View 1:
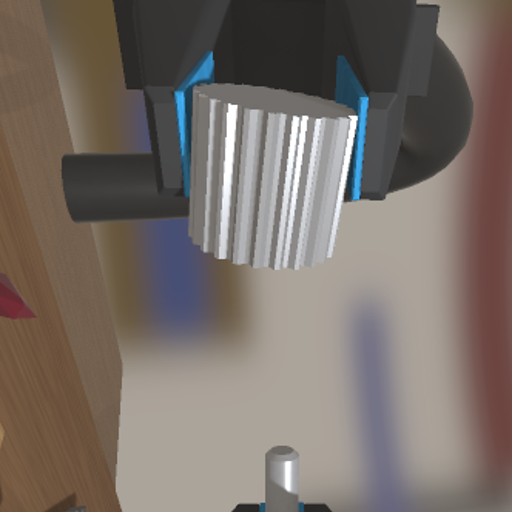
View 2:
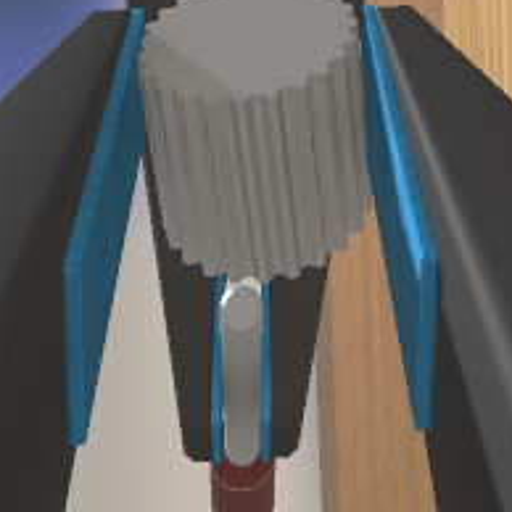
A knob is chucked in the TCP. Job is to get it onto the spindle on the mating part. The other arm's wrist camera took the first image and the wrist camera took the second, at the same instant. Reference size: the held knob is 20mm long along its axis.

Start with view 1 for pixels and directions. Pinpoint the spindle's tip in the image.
(282, 450)
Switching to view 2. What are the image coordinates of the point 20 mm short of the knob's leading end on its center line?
(247, 32)
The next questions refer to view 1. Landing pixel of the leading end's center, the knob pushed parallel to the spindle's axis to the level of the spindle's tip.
(263, 438)
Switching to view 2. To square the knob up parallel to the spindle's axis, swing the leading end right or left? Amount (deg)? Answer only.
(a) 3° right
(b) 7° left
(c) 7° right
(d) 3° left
b
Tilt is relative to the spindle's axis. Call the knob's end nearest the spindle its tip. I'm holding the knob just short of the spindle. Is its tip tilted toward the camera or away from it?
Toward the camera.
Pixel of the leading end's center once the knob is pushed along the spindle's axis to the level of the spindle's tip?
(265, 344)
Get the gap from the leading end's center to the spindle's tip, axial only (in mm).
33.3 mm
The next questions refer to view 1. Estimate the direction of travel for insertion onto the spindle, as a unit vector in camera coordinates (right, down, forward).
[-0.02, 0.97, 0.24]
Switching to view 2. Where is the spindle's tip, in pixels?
(241, 303)
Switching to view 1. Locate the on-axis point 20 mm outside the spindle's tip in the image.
(282, 328)
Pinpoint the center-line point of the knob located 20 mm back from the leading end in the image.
(277, 100)
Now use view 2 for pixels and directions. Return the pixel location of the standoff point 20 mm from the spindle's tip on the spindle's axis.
(240, 219)
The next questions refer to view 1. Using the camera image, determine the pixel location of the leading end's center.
(262, 239)
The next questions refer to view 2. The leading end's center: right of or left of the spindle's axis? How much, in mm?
Right, 3.2 mm
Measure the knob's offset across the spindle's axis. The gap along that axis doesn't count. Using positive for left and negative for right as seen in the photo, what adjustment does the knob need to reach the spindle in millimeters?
+3.2 mm
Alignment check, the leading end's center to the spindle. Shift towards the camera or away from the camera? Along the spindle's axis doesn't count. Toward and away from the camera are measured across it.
Away
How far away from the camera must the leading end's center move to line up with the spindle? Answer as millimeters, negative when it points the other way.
5.0
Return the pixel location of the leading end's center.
(268, 196)
